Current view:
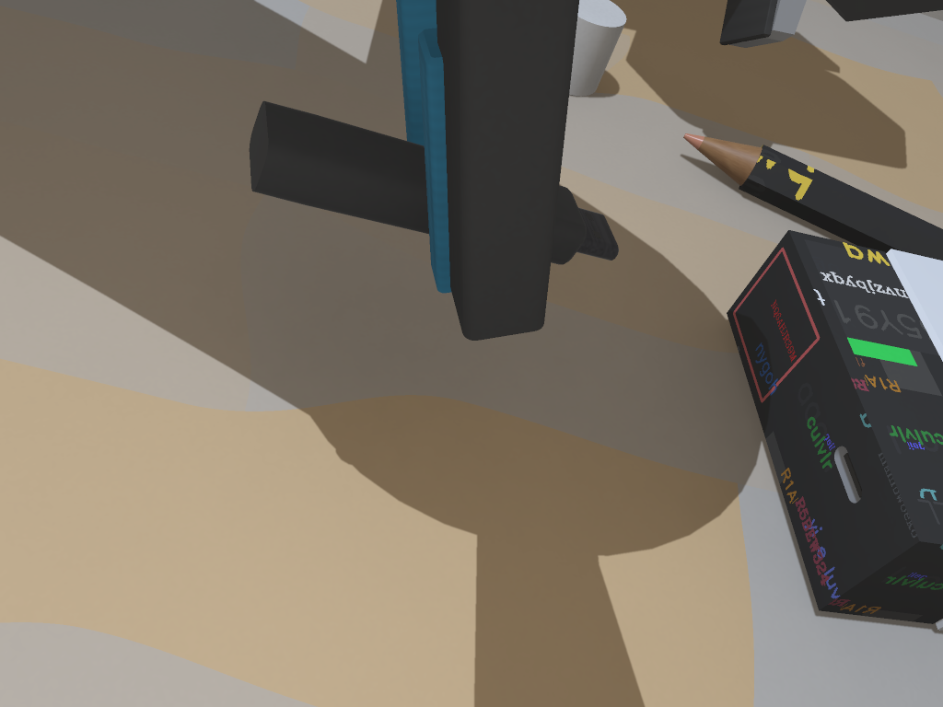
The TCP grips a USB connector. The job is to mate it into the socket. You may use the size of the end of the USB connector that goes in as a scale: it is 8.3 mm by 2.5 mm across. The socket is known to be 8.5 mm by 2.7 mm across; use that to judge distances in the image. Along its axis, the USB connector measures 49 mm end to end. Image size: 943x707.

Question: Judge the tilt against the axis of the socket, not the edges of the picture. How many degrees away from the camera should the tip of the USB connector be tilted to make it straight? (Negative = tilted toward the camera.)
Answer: -16°
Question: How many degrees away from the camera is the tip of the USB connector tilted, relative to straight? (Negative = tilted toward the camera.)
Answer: 16°
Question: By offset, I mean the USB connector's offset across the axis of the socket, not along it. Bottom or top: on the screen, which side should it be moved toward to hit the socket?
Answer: bottom
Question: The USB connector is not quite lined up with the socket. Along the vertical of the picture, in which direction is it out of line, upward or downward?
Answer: Upward
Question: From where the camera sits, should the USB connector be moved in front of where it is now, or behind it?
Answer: in front
